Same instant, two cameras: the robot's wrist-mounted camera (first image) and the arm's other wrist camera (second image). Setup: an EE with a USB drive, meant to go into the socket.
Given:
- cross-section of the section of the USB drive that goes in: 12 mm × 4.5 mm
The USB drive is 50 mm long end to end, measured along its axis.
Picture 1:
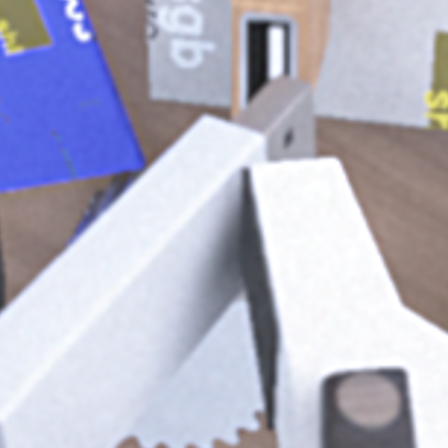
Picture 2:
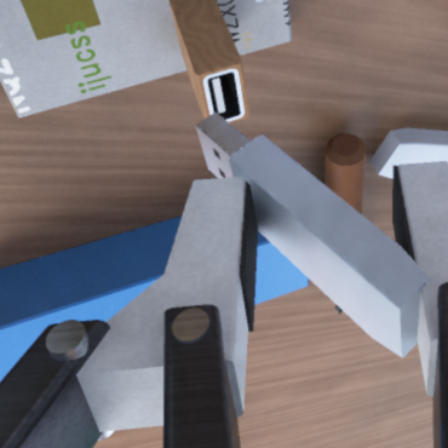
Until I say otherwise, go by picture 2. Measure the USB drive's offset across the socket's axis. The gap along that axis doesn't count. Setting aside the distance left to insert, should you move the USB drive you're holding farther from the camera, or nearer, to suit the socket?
Farther

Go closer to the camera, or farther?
Farther.

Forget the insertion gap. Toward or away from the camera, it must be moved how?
Away from the camera

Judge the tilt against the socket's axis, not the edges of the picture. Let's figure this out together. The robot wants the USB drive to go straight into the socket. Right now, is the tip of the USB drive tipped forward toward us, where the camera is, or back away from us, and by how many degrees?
Back away from us, 3 degrees.

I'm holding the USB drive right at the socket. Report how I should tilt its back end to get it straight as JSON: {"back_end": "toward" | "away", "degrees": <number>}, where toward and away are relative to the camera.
{"back_end": "away", "degrees": 3}

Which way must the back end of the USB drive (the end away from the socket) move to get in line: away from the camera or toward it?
Away from the camera

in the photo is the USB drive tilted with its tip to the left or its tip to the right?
left

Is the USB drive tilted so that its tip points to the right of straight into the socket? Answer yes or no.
no

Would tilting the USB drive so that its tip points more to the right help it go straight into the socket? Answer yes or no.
yes

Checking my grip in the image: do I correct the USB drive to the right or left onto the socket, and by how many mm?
Right, 4.9 mm
